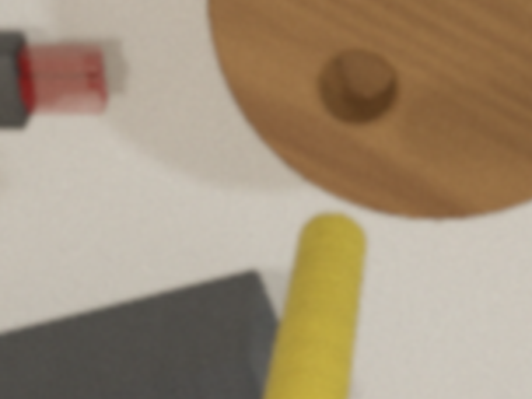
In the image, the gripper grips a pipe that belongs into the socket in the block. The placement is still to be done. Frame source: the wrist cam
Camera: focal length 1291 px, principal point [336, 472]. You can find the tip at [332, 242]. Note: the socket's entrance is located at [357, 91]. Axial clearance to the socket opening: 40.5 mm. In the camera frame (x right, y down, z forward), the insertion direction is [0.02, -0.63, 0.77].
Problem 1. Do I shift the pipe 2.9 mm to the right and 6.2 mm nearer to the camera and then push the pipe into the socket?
No. Swing the pipe's rear end 3 deg to the right, pivoting on its tip. Then make that move, and push it straight in.
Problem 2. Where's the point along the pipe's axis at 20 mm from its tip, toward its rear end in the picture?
[320, 316]
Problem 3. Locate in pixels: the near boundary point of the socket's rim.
[358, 54]
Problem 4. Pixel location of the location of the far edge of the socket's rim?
[355, 127]
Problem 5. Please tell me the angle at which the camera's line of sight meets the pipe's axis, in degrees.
30 deg
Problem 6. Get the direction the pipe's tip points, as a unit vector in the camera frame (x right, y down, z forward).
[0.08, -0.63, 0.77]
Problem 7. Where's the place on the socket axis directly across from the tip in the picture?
[354, 205]
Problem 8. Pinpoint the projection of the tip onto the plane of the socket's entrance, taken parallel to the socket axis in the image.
[338, 125]
